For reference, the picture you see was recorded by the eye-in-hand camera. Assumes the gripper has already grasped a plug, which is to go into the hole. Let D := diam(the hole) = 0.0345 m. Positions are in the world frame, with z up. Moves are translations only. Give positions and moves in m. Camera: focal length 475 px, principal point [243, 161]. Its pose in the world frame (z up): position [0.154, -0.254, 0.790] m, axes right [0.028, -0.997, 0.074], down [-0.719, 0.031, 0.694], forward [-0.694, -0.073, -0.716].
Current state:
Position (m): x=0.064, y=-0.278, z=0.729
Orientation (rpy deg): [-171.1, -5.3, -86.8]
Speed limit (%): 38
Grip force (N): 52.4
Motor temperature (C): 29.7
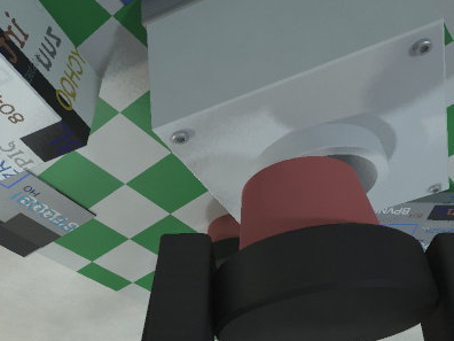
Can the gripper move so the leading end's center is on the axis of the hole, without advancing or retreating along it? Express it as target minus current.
x=-0.022, y=-0.013, z=-0.005
